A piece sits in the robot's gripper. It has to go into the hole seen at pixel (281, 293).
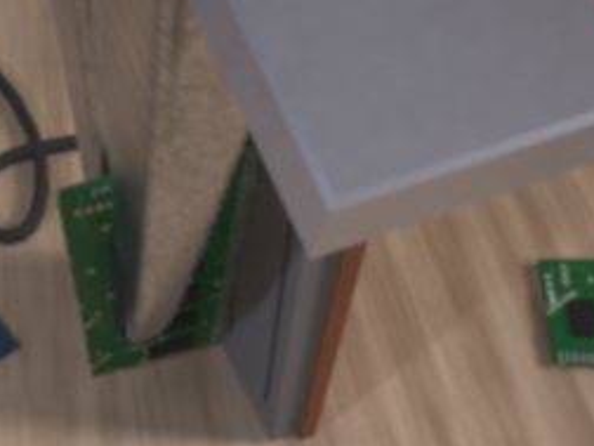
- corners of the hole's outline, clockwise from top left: (302, 118), (308, 126), (267, 403), (264, 396)
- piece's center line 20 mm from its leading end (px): (162, 282)
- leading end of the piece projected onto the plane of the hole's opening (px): (247, 258)
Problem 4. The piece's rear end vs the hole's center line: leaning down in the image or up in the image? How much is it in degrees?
3° up
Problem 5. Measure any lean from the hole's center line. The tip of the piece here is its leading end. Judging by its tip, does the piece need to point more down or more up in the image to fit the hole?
up
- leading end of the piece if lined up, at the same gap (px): (271, 296)
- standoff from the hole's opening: 2.3 mm
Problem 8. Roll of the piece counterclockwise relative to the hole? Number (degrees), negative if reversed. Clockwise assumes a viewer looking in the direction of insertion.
-14
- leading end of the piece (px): (238, 261)
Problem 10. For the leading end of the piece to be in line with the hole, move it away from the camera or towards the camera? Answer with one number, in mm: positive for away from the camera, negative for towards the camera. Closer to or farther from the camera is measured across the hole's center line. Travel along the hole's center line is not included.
-16.8
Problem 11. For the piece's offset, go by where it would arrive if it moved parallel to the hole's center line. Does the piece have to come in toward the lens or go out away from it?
in
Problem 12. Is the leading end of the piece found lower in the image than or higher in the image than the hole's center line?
higher
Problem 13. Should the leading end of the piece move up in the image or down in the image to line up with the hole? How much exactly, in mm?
10.4 mm down
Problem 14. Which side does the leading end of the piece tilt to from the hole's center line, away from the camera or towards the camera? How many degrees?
3° towards
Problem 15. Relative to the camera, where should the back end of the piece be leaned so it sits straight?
Toward the camera
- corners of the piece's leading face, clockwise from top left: (263, 138), (266, 145), (223, 338), (221, 333)
